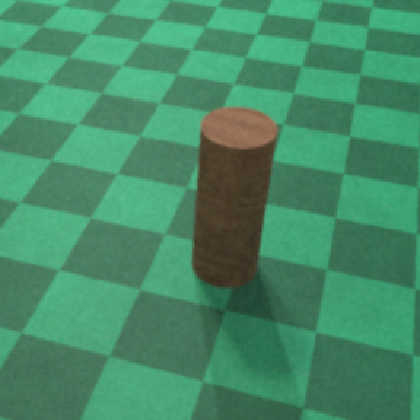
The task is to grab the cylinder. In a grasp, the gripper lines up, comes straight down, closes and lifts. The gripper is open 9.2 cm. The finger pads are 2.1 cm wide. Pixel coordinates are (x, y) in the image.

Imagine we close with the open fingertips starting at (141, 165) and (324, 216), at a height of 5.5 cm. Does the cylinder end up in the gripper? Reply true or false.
true
